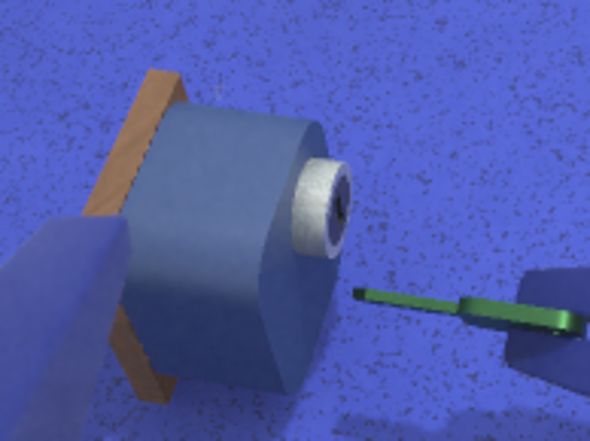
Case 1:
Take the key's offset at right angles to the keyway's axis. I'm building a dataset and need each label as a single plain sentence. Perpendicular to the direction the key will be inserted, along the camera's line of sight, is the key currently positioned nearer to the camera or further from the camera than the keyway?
It is positioned nearer to the camera.
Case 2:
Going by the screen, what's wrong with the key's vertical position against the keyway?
It's low
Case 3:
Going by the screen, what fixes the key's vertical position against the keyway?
Bring it higher
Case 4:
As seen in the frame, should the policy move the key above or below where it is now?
Above
